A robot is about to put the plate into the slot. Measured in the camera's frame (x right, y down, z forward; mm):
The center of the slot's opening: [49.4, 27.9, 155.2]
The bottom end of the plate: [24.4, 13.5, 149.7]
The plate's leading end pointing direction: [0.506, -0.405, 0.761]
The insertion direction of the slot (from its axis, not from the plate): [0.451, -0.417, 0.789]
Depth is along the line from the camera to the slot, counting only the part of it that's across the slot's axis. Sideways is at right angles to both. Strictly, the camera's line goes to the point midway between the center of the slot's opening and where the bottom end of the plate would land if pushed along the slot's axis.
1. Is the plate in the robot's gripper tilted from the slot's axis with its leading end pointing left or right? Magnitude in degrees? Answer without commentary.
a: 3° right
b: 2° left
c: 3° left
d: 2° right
a
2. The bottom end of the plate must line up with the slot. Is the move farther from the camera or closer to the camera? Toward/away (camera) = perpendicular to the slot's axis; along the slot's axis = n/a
farther
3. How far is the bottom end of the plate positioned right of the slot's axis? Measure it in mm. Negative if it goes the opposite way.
-26.3
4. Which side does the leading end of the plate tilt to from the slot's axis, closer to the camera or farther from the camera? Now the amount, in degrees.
closer, 1°
